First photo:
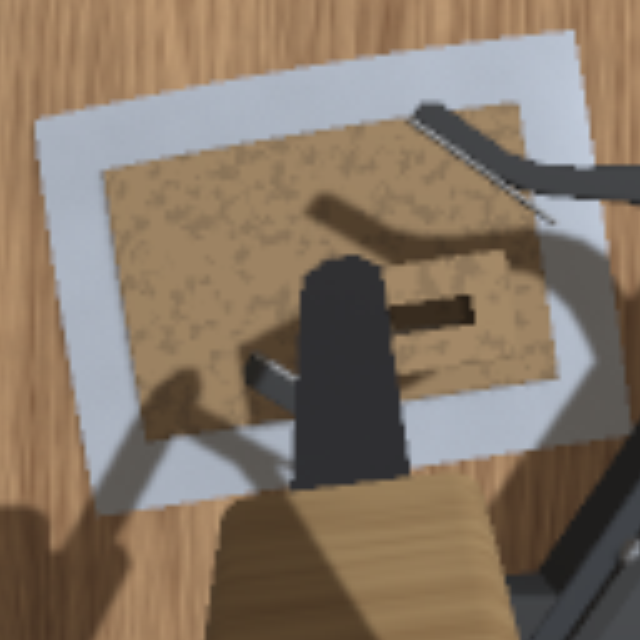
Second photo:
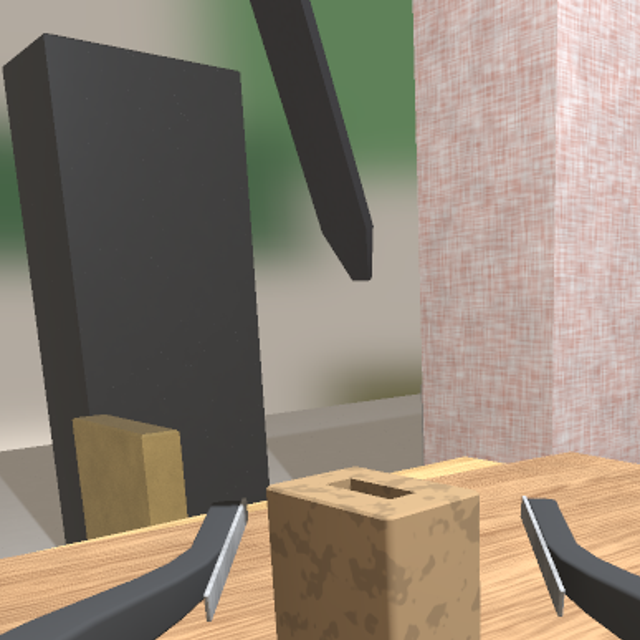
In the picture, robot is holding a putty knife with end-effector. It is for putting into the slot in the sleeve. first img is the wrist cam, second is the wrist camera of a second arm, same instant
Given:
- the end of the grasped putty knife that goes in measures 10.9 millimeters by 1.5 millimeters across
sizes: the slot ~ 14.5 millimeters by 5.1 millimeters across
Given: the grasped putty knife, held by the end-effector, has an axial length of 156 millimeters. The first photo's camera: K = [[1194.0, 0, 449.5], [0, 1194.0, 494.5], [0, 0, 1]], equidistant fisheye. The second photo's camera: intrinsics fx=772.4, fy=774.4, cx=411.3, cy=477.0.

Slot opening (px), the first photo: (430, 315)
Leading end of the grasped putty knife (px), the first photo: (341, 258)
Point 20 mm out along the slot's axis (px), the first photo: (432, 317)
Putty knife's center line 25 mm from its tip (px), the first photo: (344, 319)
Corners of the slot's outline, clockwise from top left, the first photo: (385, 306), (471, 294), (475, 323), (390, 336)
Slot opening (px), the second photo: (369, 488)
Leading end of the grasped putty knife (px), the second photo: (362, 280)
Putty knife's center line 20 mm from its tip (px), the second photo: (322, 147)
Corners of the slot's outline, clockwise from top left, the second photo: (324, 484), (350, 478), (416, 492), (390, 499)
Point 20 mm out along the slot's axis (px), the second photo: (363, 349)
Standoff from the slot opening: 29.9 mm
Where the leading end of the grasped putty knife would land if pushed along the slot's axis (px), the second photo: (369, 466)
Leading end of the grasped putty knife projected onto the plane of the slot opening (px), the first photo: (352, 264)
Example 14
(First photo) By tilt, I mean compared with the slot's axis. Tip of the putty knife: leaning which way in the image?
Left
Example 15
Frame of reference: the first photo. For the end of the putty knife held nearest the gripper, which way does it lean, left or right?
right
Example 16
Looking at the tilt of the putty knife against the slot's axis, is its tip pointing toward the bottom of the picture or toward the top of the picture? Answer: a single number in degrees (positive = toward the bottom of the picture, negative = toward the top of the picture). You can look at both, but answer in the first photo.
-19.6
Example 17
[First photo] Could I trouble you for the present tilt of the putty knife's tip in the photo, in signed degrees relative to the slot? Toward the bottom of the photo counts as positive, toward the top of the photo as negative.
-19.6°
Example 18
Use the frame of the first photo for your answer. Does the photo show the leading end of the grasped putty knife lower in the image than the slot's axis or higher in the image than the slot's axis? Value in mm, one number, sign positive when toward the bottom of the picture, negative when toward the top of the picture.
-8.6
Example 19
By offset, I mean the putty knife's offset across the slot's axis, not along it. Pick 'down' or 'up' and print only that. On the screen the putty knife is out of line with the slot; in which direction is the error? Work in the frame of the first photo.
up
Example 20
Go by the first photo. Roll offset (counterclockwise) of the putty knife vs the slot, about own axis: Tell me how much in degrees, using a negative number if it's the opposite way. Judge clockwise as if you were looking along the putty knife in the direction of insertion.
-2.2
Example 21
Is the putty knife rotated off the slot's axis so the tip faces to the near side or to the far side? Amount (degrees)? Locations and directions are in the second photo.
14.0° to the far side
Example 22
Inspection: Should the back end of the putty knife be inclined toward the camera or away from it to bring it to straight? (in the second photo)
The back end should be inclined 14.0° away from the camera.
